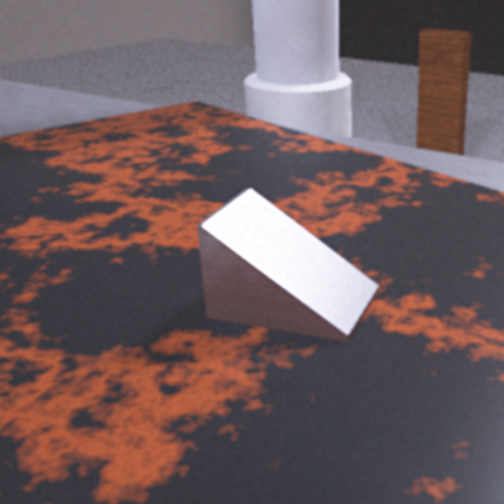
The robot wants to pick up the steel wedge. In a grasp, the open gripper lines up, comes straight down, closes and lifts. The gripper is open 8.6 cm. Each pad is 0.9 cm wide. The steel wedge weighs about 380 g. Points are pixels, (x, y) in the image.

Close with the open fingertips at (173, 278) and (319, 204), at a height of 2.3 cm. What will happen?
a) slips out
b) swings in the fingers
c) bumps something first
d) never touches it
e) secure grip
e
